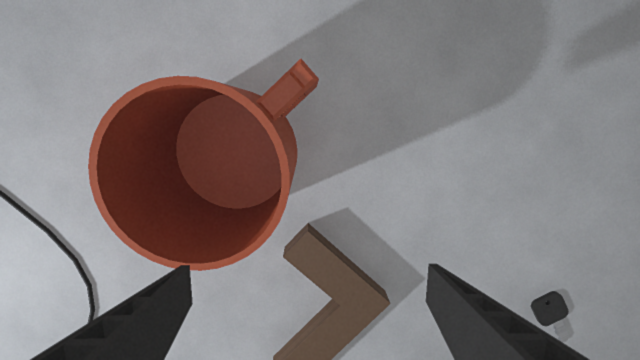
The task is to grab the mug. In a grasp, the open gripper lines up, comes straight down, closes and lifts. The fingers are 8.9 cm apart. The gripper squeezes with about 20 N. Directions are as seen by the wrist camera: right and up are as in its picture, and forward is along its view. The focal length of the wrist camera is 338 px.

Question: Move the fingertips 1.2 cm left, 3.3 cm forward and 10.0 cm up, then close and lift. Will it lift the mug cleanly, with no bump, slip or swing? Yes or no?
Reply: No

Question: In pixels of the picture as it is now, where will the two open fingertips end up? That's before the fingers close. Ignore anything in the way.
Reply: (193, 51) and (380, 53)
